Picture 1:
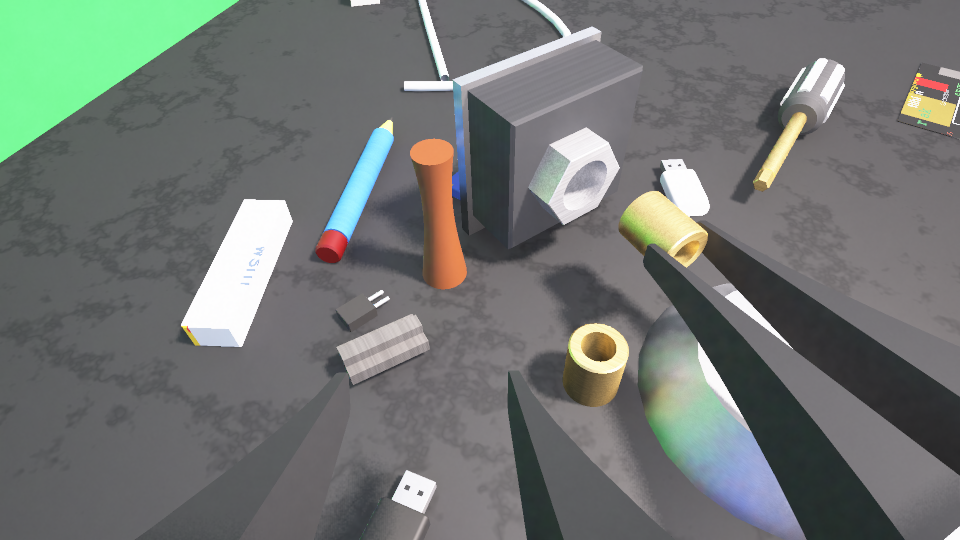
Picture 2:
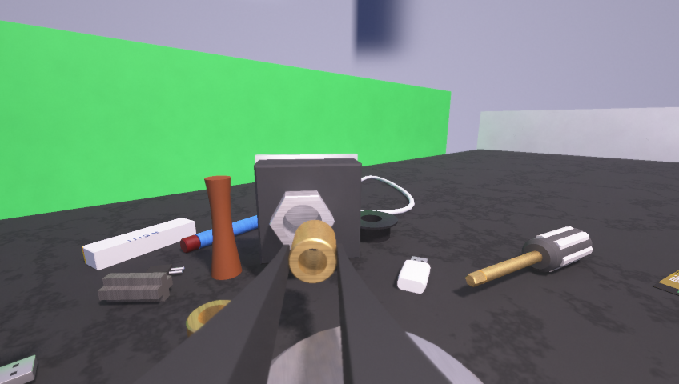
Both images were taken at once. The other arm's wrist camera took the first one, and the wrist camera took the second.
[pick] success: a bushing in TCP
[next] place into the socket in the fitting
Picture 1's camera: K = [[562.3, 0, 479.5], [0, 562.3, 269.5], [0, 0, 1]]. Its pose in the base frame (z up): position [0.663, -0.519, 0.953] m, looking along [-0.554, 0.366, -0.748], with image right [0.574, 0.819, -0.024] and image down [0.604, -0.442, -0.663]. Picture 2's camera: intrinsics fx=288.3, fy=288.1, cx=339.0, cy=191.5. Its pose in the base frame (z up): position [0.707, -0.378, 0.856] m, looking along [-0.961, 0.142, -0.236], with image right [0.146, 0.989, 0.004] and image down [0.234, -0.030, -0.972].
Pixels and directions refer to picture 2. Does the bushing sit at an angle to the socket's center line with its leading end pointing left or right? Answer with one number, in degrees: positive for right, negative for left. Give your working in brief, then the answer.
Leading end at [314, 239]
20 mm back along its center line: [313, 255]
If it were straight, that would be at [317, 255]
The difference has a component of 4.3 px left
At about 2.08 px/mm, that's 4.3 / 2.08 = 2.1 mm
Its tail end leans asin(2.1 / 20) = 6° that way, so its leading end points right
Answer: 6

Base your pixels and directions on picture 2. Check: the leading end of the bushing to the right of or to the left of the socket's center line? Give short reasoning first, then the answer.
Leading end at [314, 239], socket at [302, 223]
Gap along the axis ≈ 26.9 mm
Pushed straight in, it lands at [312, 222]
Its miss has a component of 9.7 px right
Scale that way ≈ 1.58 px/mm
Offset = 9.7 / 1.58 = 6.1 mm
Answer: right
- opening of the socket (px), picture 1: [585, 185]
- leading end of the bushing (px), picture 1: [640, 213]
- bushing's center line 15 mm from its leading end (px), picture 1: [665, 236]
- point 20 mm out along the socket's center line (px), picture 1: [618, 211]
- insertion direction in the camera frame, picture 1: [-0.57, -0.60, 0.55]
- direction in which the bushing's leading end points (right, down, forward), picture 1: [-0.49, -0.65, 0.58]
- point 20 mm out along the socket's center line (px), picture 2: [303, 235]
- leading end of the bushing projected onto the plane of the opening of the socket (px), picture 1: [595, 180]
